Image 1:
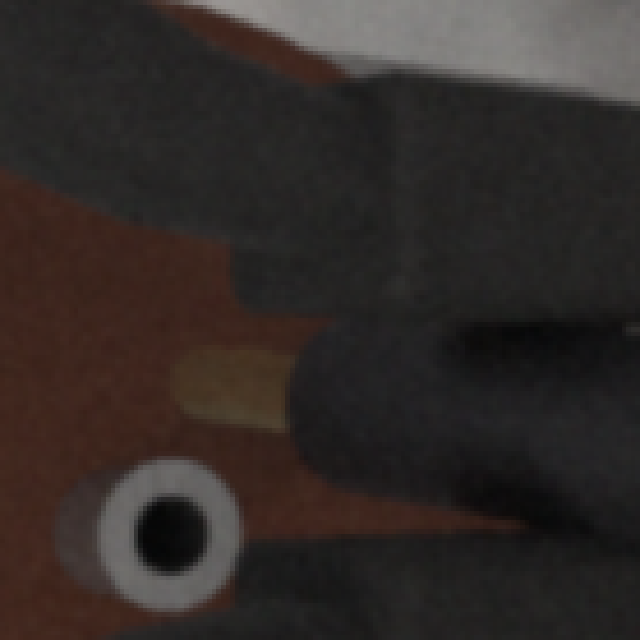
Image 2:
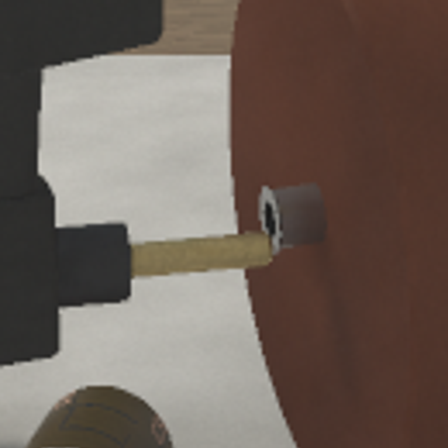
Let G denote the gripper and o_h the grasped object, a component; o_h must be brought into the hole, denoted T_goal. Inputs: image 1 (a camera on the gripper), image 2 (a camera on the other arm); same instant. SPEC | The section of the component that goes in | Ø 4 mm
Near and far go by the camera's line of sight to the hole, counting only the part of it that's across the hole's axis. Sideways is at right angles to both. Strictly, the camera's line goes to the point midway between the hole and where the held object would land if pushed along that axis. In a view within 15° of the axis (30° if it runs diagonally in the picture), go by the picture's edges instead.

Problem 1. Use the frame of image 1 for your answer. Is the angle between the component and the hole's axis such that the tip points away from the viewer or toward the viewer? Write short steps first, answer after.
If it were straight, the component would be seen about 29° from end-on
It's seen about 26° from end-on
Its rear end leans 29 - 26 = 3° toward the viewer, so its tip points away from the viewer
=> away

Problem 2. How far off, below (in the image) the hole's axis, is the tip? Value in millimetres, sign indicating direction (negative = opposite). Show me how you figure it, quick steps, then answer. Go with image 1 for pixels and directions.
Tip at (201, 382), hole at (171, 535)
Gap along the axis ≈ 2.6 mm
Pushed straight in, it lands at (177, 382)
Its miss has a component of 152.4 px toward the top of the picture
Scale that way ≈ 17.8 px/mm
Offset = 152.4 / 17.8 = 8.6 mm
=> -8.6

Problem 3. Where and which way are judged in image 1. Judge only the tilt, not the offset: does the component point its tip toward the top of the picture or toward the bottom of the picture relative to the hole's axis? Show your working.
Tip at (201, 382)
30 mm back along its center line: (505, 420)
If it were straight, that would be at (528, 374)
The difference has a component of 46.7 px toward the bottom of the picture
At about 21.79 px/mm, that's 46.7 / 21.79 = 2.1 mm
Its rear end leans asin(2.1 / 30) = 4° that way, so its tip points toward the top of the picture
=> up
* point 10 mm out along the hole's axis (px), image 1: (264, 541)
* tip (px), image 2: (270, 248)
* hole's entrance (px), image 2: (270, 220)
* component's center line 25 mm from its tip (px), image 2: (67, 266)
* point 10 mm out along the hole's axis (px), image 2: (195, 231)
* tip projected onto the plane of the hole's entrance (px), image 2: (291, 245)

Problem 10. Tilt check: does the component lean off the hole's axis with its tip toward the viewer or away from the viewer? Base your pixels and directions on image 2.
toward
